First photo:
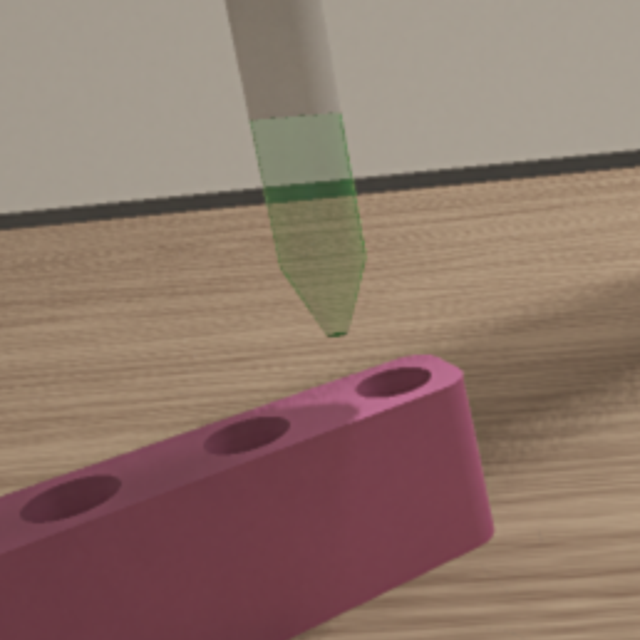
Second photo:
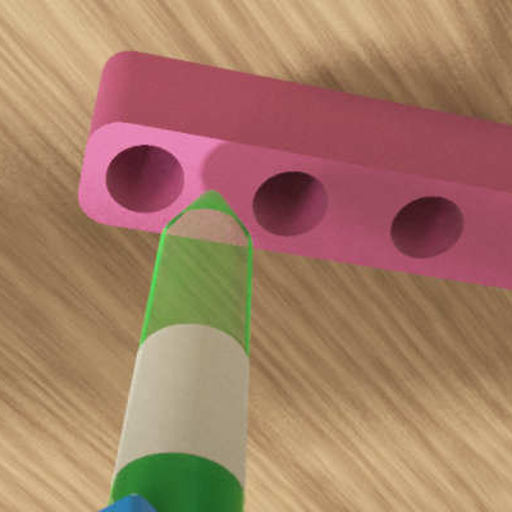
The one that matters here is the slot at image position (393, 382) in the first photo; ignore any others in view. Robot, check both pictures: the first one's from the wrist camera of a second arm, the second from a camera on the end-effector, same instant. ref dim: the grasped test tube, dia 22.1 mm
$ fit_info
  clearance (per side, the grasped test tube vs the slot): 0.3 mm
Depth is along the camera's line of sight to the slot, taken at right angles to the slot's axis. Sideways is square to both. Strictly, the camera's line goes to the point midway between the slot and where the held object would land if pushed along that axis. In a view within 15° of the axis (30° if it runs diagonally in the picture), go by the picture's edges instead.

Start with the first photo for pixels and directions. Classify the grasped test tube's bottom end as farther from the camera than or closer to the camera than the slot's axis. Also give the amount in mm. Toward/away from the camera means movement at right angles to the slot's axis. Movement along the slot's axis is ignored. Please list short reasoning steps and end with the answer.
The first photo: tip at (337, 334), slot at (393, 382)
The second photo: tip at (211, 198), slot at (145, 179)
Let g be the gap along the axis, d the offset away from the first photo's camera, and s the offset to the right in the first photo
s ≈ -11.7 mm
In the first photo it looks 15.8 mm out along the axis: 0.93 g + 0.36 d + 0.01 s = 15.8
In the second photo it looks 4.0 mm out along the axis: 0.5 g + 0.78 d - 0.38 s = 4.0
Solving: g = 23.1 mm, d = -15.4 mm
Final answer: 15.4 mm closer
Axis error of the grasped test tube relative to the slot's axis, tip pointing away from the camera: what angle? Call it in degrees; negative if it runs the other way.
-6
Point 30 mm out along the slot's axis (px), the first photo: (370, 286)
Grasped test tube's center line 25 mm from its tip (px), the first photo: (320, 242)
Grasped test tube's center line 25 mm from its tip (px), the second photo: (204, 260)
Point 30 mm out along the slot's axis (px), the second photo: (141, 239)
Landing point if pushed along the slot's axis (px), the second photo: (208, 156)
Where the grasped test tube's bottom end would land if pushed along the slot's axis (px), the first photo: (357, 411)
